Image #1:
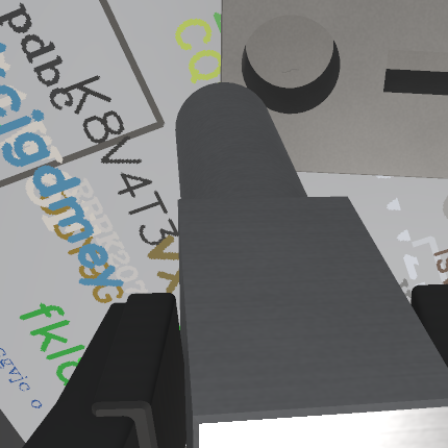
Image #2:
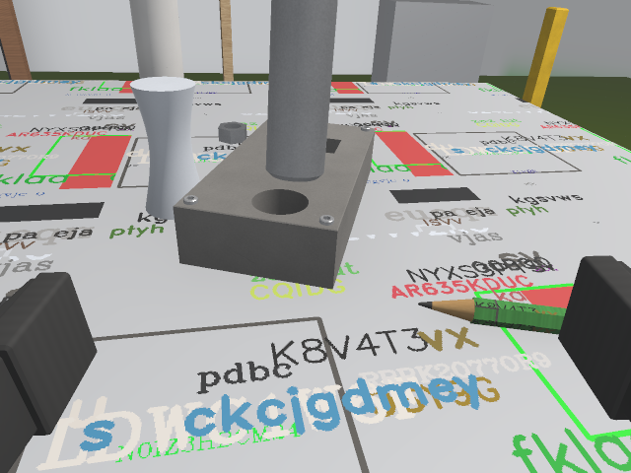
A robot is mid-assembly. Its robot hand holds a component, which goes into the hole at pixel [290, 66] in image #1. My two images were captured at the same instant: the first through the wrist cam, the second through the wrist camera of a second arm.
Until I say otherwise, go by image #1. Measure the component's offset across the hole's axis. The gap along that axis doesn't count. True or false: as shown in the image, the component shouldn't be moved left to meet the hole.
True

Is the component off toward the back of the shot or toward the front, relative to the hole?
Toward the back

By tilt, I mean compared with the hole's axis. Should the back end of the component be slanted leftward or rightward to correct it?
It should be slanted leftward.

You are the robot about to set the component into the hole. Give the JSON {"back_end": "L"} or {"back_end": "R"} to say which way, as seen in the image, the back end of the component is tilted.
{"back_end": "R"}
